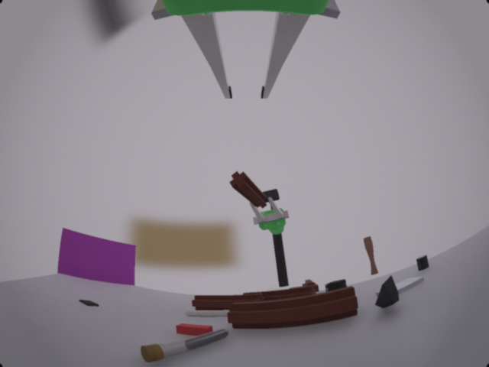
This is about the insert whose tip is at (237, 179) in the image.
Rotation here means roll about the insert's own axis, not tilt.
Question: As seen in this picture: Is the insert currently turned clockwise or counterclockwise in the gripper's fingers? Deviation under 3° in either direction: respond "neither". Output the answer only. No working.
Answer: counterclockwise

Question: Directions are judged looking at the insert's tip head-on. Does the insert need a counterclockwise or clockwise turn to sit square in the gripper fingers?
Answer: clockwise
